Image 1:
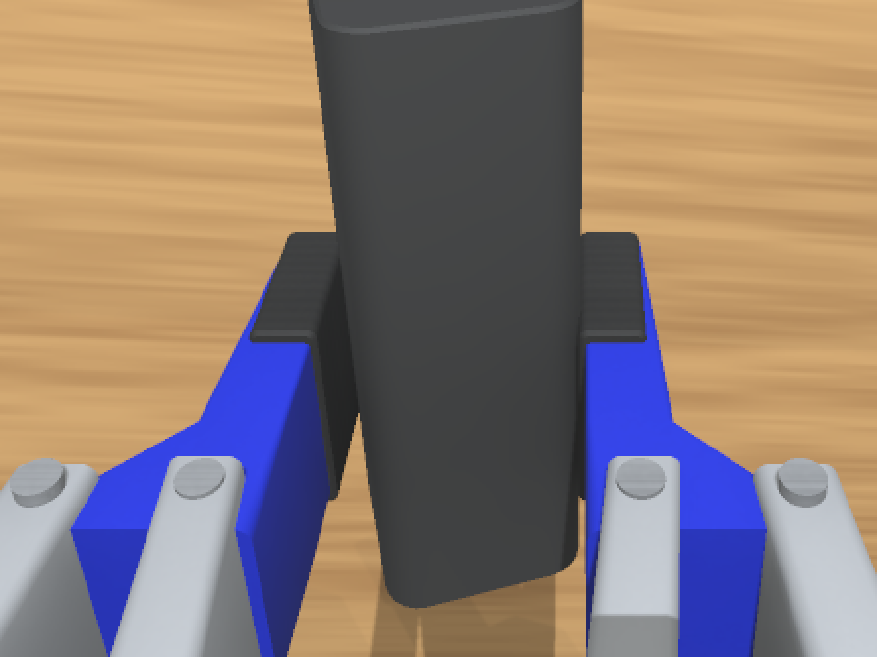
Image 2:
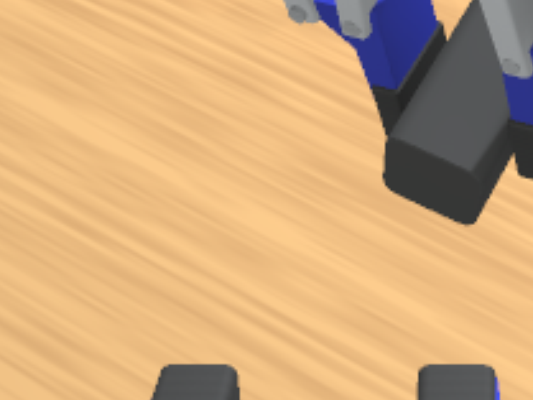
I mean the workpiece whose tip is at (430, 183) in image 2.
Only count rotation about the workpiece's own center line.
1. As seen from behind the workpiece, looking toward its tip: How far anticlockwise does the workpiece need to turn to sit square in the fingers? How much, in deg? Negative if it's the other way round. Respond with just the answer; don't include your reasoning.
-17

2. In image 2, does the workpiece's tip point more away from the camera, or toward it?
toward

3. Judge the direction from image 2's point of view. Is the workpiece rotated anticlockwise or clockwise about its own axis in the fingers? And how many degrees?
17° clockwise

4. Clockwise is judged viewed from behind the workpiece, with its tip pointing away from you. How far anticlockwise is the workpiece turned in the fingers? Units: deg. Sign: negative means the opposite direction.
17
